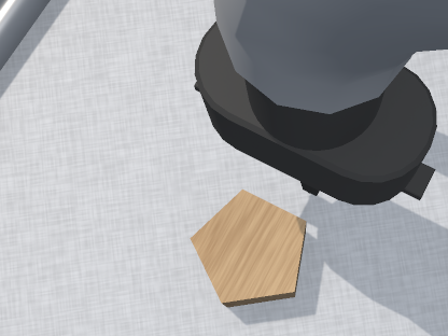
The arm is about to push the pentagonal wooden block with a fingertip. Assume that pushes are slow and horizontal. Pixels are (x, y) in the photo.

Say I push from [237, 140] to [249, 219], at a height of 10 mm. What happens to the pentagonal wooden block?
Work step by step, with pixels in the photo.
In the photo, it goes mostly down.
The center of mass is at [252, 252].
The push's line passes through the center of mass.
Pushing down, through the center of mass, slides it with almost no turn.
Answer: It slides along with almost no turn.
